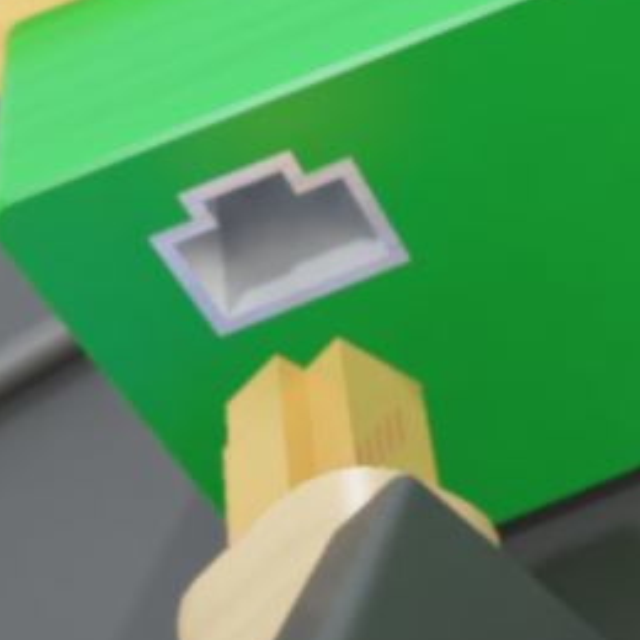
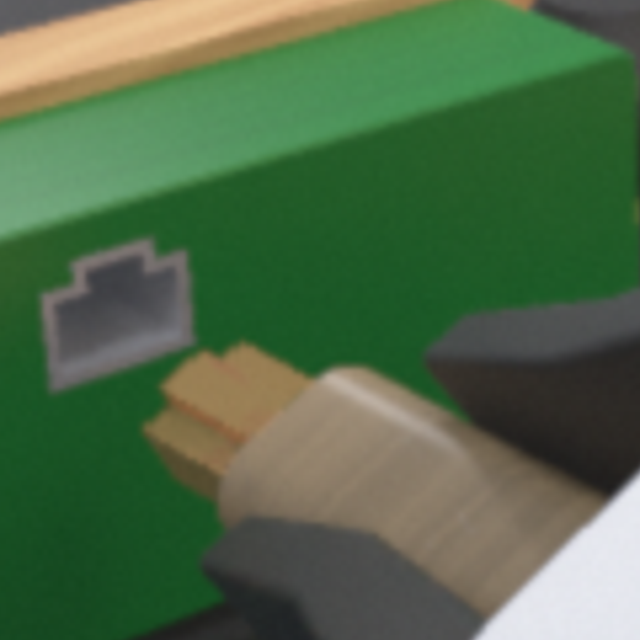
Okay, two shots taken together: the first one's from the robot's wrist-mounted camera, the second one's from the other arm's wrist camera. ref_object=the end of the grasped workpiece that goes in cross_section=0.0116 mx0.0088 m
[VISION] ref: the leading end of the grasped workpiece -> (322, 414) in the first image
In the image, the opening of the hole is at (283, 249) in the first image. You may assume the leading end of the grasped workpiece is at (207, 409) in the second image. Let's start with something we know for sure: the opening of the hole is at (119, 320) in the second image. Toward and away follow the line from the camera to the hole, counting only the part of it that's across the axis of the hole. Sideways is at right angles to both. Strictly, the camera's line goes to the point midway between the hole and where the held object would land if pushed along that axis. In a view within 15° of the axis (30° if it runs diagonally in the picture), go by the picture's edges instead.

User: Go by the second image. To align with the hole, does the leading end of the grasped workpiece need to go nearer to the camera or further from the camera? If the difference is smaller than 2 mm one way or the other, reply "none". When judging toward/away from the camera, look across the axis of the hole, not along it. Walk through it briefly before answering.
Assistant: The second image: leading end at (207, 409), hole at (119, 320)
The first image: leading end at (322, 414), hole at (283, 249)
Let g be the gap along the axis, d the offset away from the second image's camera, and s the offset downward in the second image
s ≈ 3.1 mm
In the second image it looks 10.4 mm out along the axis: 0.63 g + 0.78 d - 0.01 s = 10.4
In the first image it looks 1.3 mm across the axis (right is positive): 0.94 d - 0.35 s = 1.3
Solving: g = 13.4 mm, d = 2.5 mm
Answer: nearer

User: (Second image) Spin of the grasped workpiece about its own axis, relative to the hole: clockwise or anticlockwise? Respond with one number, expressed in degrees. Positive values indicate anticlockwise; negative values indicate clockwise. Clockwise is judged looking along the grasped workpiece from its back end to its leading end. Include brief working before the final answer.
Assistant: Across its leading end, its midline runs from (158, 453) to (256, 366)
Matched to the hole, that would run from (150, 430) to (263, 389)
So it's rolled about 26° anticlockwise
Answer: +26

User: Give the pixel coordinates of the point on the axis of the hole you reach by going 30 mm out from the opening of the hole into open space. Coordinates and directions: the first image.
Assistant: (315, 557)

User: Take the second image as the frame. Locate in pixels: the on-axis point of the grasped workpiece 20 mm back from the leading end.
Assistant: (346, 487)

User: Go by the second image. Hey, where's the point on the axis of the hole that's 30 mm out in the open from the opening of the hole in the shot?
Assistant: (322, 431)

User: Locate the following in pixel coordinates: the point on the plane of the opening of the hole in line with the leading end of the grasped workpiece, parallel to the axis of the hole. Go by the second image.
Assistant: (120, 361)

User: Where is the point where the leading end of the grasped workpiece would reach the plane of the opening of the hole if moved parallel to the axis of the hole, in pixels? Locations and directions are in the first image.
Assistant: (307, 291)
